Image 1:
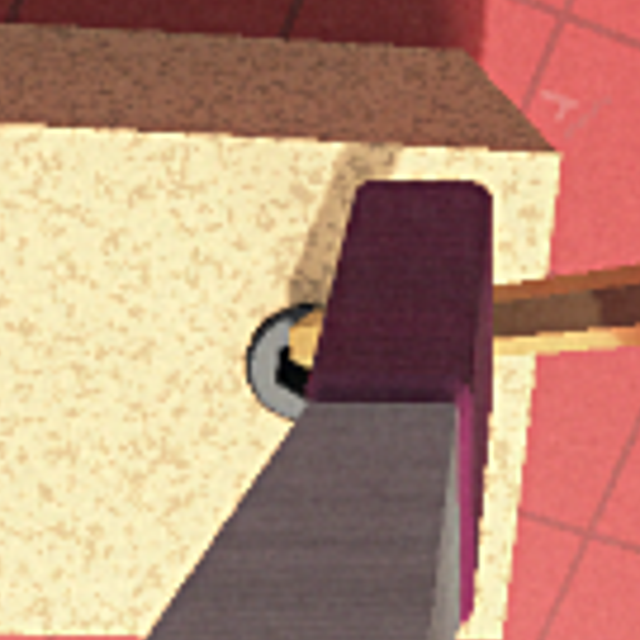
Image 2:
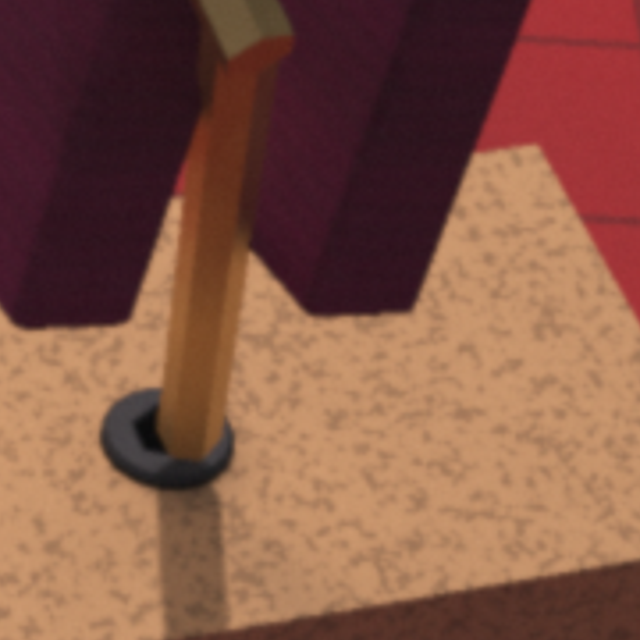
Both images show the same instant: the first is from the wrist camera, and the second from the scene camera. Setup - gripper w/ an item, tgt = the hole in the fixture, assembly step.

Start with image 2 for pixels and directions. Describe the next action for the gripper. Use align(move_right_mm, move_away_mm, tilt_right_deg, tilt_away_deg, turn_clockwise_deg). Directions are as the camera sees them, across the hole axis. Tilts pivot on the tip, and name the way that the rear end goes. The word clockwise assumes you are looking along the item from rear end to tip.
align(-1.4, 2.6, 1, 25, 6)
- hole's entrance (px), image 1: [306, 367]
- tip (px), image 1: [313, 341]
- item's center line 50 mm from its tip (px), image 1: [635, 305]
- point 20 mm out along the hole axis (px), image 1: [347, 469]
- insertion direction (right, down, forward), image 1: [-0.26, -0.32, 0.91]
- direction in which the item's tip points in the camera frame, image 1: [-0.46, 0.06, 0.88]
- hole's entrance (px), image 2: [168, 430]
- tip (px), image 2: [189, 434]
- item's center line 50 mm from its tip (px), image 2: [228, 133]
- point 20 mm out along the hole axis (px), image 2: [203, 217]
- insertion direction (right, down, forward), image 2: [-0.05, 0.70, 0.71]
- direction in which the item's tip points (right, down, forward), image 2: [0.04, 0.35, 0.93]
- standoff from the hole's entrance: 3 mm
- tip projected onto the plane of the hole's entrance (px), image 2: [184, 460]
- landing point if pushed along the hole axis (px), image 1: [308, 330]
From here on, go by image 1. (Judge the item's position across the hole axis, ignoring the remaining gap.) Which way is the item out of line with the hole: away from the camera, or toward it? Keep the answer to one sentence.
It is out of line toward the camera.
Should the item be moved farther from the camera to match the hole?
Yes
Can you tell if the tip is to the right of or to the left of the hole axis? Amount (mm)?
right, 1 mm
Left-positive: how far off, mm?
-1 mm
